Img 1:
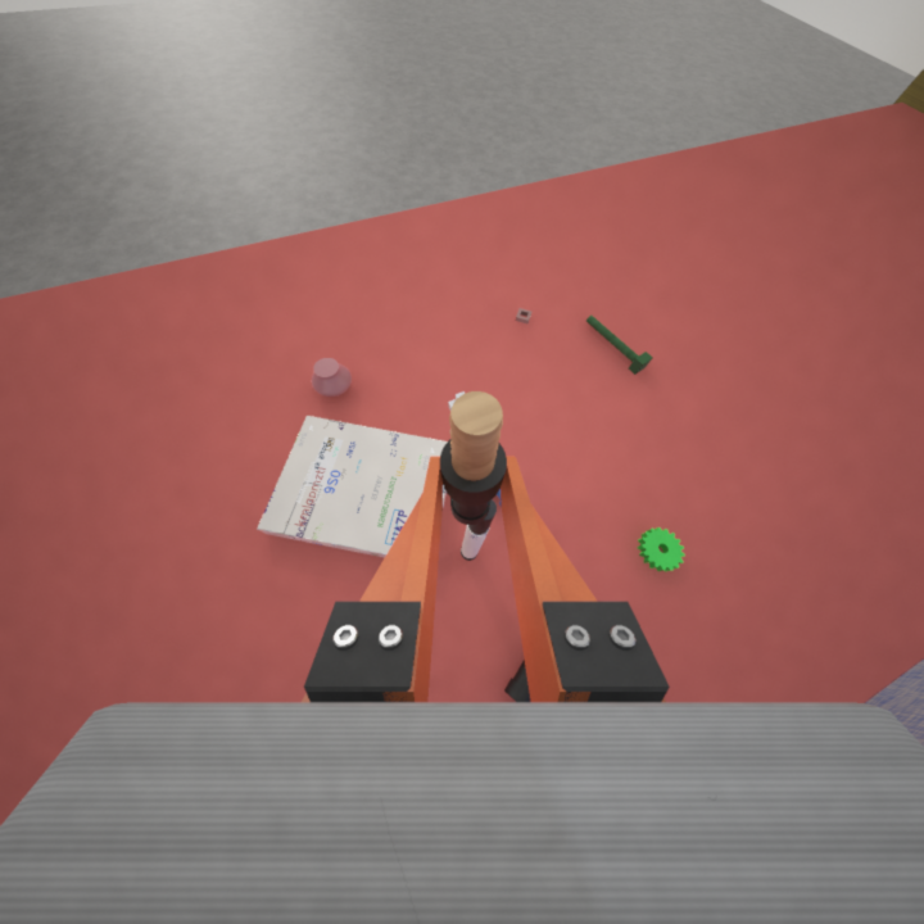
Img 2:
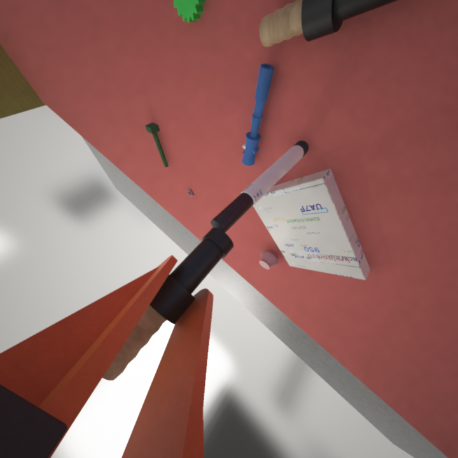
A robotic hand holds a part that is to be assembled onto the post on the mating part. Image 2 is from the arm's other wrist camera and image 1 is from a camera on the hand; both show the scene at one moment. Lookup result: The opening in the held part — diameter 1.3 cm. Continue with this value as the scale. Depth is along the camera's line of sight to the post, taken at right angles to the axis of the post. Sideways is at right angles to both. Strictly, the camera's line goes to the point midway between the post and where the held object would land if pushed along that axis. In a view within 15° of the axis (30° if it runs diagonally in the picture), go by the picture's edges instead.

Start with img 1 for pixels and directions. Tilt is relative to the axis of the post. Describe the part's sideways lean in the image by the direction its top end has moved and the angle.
Left, 2°

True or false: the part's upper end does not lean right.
true

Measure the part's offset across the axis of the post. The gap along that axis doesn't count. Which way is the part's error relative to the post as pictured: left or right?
Left

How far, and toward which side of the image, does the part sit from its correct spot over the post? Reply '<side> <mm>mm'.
left 7.0mm

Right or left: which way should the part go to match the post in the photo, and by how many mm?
Right, 7.0 mm
